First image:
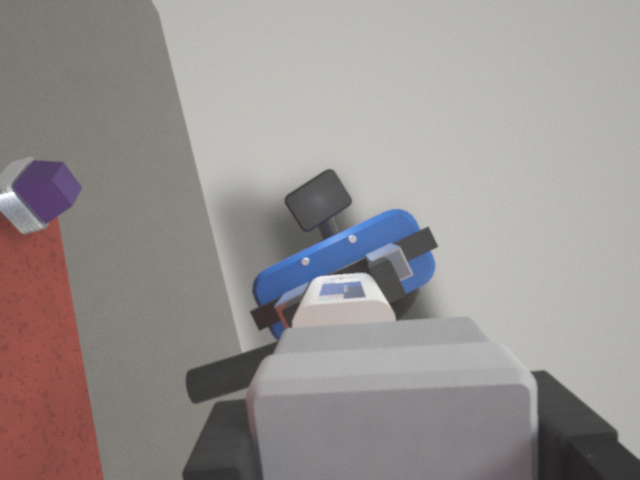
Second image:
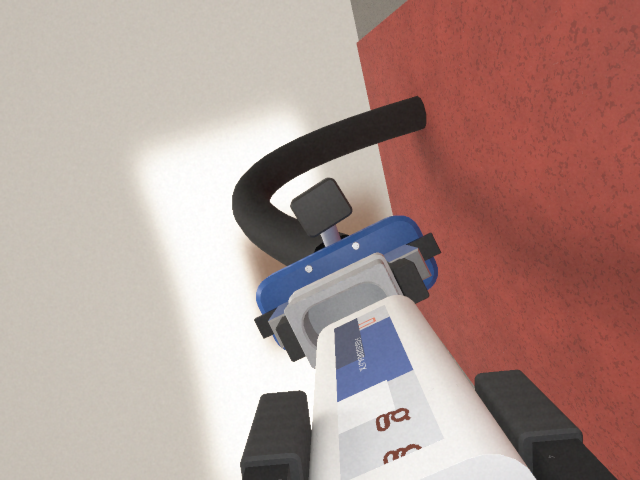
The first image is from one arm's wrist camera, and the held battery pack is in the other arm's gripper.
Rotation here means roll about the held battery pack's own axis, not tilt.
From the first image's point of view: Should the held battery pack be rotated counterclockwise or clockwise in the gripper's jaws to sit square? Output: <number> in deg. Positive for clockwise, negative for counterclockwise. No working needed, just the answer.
-21
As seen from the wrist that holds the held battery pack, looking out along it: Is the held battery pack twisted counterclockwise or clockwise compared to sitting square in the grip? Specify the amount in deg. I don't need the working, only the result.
21° counterclockwise
